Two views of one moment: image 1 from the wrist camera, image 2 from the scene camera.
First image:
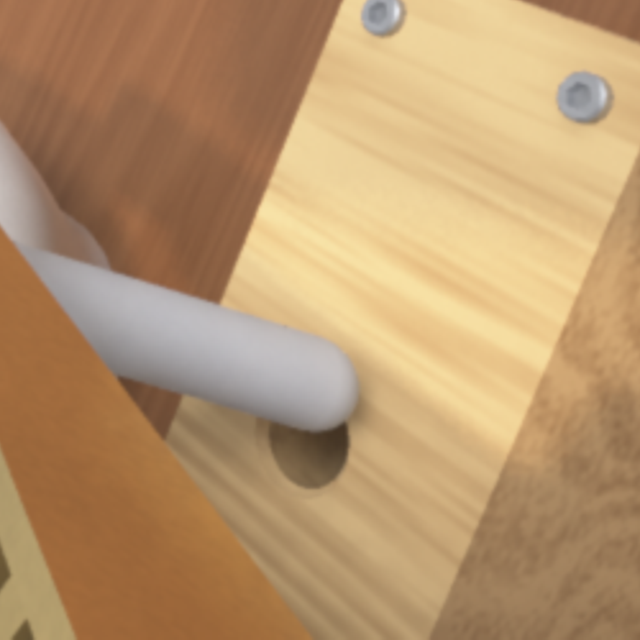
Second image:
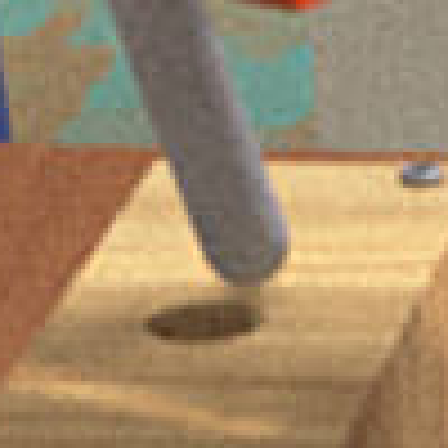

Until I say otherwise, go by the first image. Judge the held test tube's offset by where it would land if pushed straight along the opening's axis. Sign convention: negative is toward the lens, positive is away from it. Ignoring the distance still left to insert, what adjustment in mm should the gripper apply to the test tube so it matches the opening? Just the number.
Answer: 6.3
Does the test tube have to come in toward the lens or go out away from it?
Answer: out
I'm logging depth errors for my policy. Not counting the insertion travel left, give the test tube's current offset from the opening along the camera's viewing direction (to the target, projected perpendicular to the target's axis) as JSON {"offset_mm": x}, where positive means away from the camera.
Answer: {"offset_mm": -6.3}
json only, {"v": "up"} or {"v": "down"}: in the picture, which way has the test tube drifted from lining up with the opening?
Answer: {"v": "up"}
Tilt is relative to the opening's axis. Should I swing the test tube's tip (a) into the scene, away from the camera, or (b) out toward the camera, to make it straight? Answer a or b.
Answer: a
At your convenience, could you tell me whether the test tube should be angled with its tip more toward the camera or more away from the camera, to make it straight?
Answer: Away
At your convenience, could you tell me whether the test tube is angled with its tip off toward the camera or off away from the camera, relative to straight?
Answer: Toward
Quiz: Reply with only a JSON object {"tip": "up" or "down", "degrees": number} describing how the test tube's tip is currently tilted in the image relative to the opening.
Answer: {"tip": "down", "degrees": 7}
